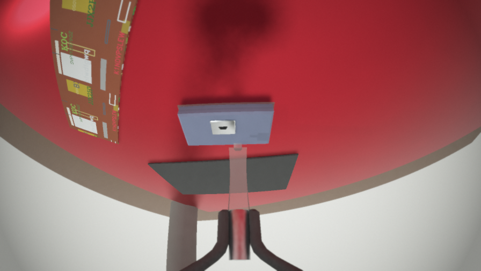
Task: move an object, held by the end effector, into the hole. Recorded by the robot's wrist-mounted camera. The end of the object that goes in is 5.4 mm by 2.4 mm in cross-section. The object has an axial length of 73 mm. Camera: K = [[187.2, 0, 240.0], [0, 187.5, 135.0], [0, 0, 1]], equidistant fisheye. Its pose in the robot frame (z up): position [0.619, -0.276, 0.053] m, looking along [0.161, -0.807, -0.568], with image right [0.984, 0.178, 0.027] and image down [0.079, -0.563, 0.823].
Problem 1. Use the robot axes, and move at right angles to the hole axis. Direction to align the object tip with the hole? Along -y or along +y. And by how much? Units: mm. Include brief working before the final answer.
Move right ≈ -9.9 mm, along [0.99, 0.13, 0.01]
Move to the far side ≈ -8.5 mm, along [0.13, -0.99, 0.10]
y: -9.9 × 0.13 + -8.5 × -0.99 = 7.1 mm
So: 7.1 mm +y
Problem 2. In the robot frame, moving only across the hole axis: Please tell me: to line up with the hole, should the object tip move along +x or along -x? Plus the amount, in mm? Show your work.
Move right ≈ -9.9 mm, along [0.99, 0.13, 0.01]
Move to the far side ≈ -8.5 mm, along [0.13, -0.99, 0.10]
x: -9.9 × 0.99 + -8.5 × 0.13 = -10.9 mm
So: 10.9 mm -x
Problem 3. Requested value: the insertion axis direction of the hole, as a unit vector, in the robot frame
[0.02, -0.10, -0.99]
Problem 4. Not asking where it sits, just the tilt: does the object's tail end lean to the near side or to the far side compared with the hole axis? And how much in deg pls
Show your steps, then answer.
If it were straight, the object would be seen about 52° from end-on
It's seen about 51° from end-on
Its tail end leans 52 - 51 = 1° to the near side, so its tip points to the far side
So: 1° to the near side
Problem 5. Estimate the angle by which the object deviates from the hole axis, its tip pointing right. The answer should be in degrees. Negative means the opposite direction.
0
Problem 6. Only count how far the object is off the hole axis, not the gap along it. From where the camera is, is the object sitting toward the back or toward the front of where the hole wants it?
back
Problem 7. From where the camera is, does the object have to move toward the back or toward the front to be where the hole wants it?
front
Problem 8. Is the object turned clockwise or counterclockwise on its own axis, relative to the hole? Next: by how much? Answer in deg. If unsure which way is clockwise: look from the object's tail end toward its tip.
Can't tell exactly from this view: somewhere between 35° clockwise and 7° counterclockwise. A closer look or another angle would help.
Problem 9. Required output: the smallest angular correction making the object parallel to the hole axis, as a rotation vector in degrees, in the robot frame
[1, 1, 0]
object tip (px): (237, 143)
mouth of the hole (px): (223, 128)
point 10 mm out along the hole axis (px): (222, 139)
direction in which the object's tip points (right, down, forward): [-0.02, -0.75, 0.66]
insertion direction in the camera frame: [-0.03, -0.76, 0.65]
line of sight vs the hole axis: 47°
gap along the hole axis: 6.5 mm
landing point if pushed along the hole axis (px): (237, 136)
